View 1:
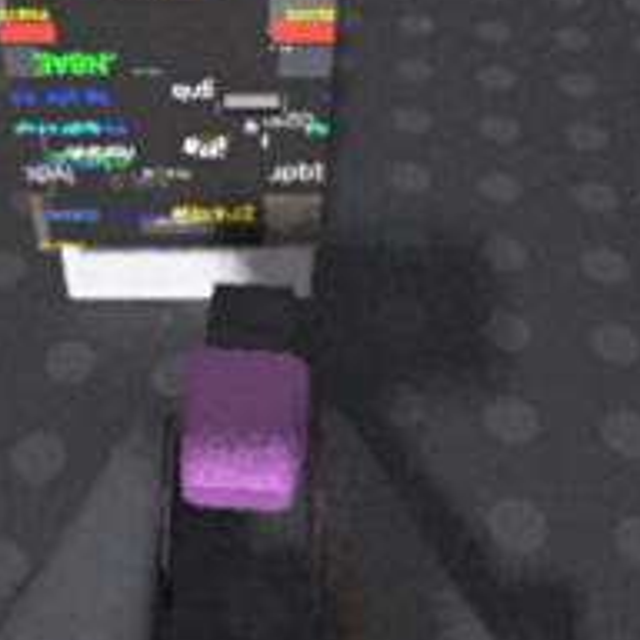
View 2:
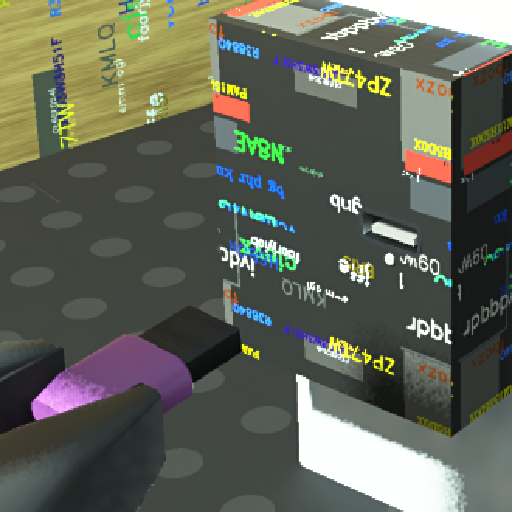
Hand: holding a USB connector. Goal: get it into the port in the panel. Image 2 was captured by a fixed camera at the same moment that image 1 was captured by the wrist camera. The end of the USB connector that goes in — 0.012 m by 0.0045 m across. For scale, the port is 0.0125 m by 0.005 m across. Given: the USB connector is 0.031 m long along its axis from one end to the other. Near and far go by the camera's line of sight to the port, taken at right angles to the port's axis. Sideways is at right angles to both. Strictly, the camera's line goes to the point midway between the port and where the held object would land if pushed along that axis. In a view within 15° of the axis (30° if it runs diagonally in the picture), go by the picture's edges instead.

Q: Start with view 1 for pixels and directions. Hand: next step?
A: Swing the USB connector's tail end 4 degrees right and 6 degrees to the near side, pivoting on its leading end. Move the USB connector 1 mm to the far side. Then guide it straight in.

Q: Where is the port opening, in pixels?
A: [251, 103]

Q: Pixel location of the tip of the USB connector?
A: [253, 291]

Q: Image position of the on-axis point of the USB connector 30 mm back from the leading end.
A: [237, 490]

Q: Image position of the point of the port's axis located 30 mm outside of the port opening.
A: [252, 223]

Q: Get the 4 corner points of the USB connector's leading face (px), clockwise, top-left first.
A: [212, 280], [295, 285], [294, 302], [212, 297]

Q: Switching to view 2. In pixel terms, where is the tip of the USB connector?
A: [216, 327]

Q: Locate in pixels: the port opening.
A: [389, 232]

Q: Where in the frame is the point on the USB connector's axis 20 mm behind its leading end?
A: [118, 389]

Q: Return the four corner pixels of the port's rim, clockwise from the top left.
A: [362, 211], [417, 228], [417, 254], [363, 235]

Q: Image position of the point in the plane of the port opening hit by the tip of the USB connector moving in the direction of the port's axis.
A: [389, 229]

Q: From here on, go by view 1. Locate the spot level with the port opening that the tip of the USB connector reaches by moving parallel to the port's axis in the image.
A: [251, 100]
